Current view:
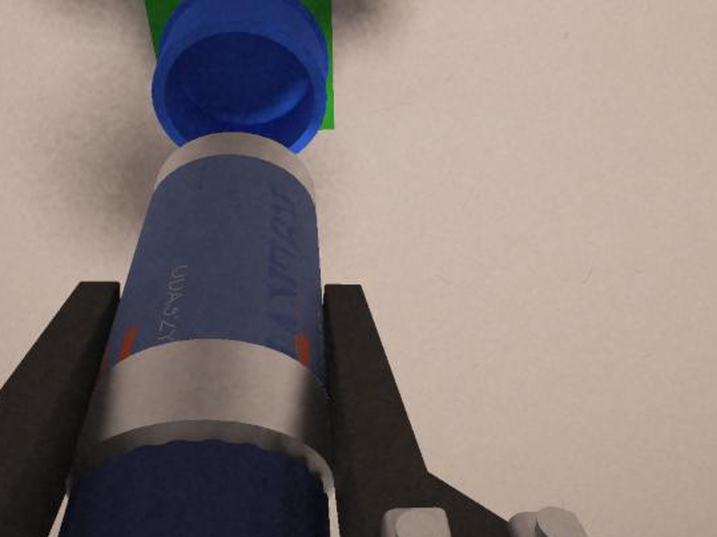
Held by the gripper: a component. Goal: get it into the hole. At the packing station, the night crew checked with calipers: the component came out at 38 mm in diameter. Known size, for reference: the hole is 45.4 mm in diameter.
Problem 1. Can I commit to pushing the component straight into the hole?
Yes. It's lined up and straight, so push it straight in.
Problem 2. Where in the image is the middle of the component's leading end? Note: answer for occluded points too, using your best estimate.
(236, 193)
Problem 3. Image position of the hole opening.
(240, 101)
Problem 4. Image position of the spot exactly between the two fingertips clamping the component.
(223, 320)
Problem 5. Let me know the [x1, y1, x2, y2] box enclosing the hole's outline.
[164, 31, 314, 161]
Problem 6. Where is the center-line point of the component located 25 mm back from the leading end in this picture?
(228, 267)
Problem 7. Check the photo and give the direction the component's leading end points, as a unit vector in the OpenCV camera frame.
[-0.07, -0.56, 0.83]
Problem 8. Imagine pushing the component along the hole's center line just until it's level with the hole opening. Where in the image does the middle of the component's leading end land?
(246, 102)
